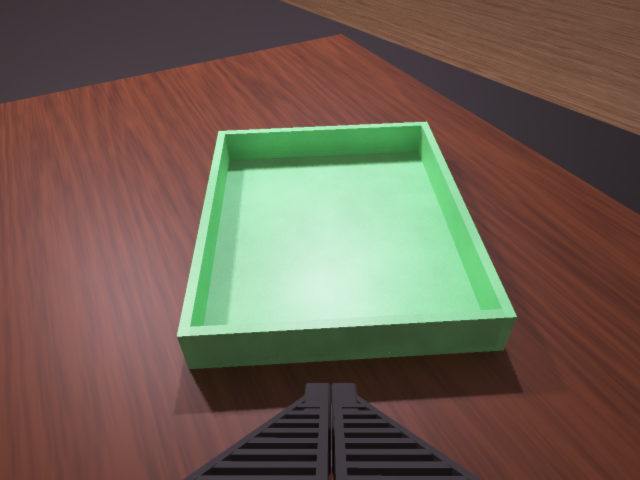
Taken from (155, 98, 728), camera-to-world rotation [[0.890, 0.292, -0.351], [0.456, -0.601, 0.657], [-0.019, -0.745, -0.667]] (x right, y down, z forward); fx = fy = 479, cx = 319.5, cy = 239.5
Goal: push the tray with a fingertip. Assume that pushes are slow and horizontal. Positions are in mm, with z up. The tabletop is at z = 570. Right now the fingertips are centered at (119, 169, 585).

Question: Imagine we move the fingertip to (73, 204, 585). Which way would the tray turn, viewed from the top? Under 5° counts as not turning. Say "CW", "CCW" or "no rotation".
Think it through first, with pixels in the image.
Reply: The push goes from (331, 402) to (265, 285).
In the image, it goes mostly up.
The center of mass is at (333, 226). Projected to the push's height, it's at (333, 210).
The push's line passes left of the center of mass.
Pushing up, left of the center of mass, turns it clockwise.
Answer: CW

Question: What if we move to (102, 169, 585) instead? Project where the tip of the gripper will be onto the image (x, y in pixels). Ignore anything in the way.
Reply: (286, 382)
